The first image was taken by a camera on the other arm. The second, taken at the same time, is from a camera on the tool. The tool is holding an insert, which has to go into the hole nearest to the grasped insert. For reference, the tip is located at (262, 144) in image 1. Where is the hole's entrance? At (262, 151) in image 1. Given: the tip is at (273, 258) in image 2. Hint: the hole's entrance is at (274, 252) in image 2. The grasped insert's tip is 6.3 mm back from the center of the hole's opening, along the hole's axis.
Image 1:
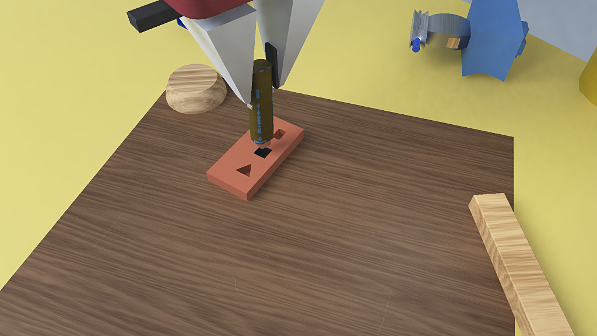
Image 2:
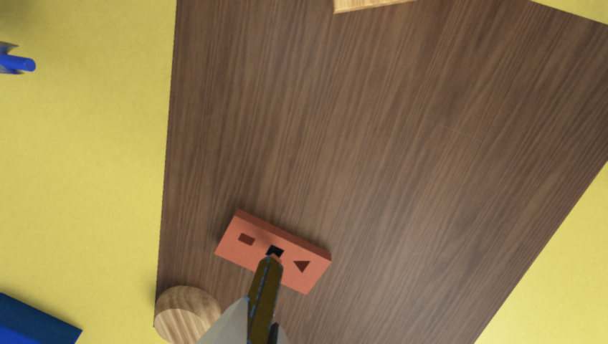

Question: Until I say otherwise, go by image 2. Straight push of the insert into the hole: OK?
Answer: Not yet. Swing the insert's rear end 3° right, pivoting on its tip. Roll it 17° counterclockwise, as seen from its rear end. Then slide it straight in.
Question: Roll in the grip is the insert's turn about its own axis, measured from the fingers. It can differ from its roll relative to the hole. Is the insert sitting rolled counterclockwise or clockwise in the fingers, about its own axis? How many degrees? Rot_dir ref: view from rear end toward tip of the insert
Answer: 2° counterclockwise
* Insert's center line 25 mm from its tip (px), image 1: (261, 114)
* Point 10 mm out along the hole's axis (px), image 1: (261, 140)
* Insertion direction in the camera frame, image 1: [0.01, 0.65, 0.76]
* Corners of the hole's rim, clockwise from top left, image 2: (271, 244), (284, 250), (277, 260), (265, 254)
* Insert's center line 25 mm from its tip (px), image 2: (264, 289)
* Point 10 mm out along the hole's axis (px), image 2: (272, 263)
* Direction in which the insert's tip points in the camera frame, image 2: [0.09, -0.37, 0.92]
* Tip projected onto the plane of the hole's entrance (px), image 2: (274, 252)
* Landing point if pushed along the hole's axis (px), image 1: (263, 151)
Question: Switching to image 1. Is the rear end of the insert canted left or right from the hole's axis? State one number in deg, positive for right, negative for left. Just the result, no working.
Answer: 2
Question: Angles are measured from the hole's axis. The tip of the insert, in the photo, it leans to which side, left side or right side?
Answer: left
